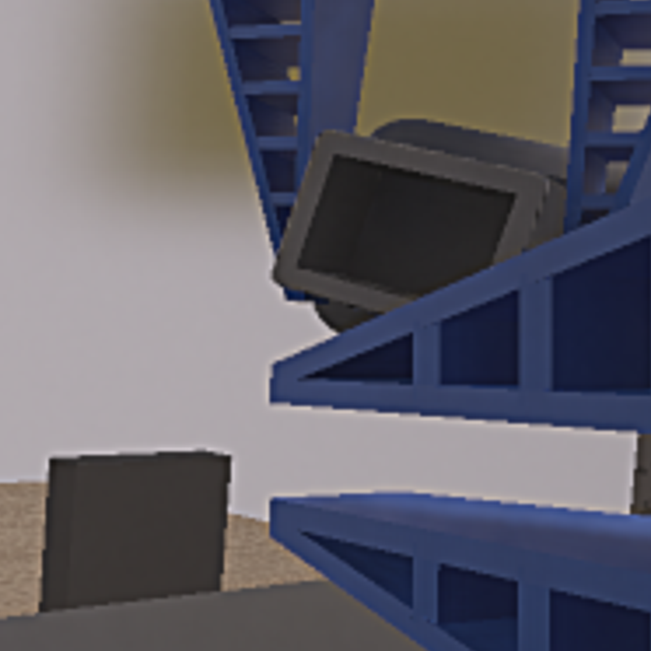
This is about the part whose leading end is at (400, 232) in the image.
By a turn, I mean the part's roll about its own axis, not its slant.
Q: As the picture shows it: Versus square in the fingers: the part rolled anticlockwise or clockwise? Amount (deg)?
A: Clockwise, 13 degrees
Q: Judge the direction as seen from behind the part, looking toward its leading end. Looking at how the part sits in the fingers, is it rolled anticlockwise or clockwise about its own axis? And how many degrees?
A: Anticlockwise, 13 degrees
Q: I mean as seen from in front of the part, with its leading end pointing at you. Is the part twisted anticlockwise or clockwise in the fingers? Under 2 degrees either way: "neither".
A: Clockwise
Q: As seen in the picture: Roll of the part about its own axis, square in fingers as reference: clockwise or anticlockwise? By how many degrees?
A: Clockwise, 13 degrees
